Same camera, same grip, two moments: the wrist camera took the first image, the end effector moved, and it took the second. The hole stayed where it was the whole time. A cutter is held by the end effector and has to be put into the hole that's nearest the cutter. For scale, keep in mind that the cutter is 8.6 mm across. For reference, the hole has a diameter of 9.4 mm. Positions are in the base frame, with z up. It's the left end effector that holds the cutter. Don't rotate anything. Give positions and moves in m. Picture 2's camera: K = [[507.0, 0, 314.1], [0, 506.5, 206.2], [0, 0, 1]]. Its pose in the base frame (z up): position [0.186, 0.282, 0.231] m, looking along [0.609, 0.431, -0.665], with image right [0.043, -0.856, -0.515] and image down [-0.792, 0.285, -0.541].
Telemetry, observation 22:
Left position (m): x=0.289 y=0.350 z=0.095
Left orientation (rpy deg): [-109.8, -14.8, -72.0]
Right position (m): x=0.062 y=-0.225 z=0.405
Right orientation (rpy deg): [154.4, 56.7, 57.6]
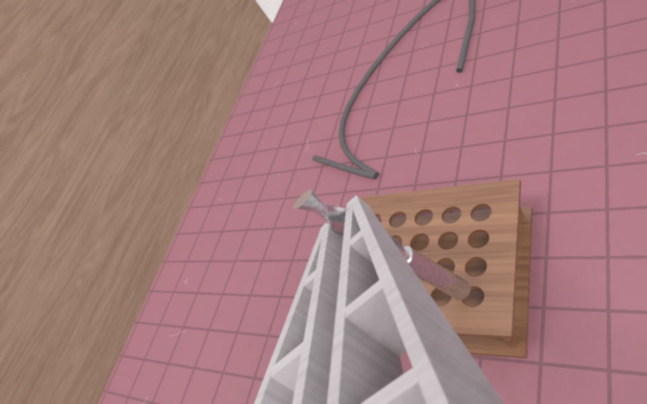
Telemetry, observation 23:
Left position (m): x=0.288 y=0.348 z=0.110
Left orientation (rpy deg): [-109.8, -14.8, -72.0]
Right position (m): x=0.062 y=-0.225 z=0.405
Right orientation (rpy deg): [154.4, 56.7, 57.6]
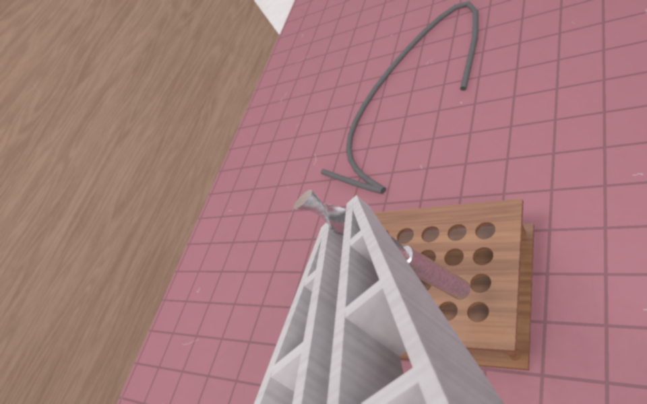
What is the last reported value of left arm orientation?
[-109.8, -14.8, -72.0]

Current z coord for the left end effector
0.110 m
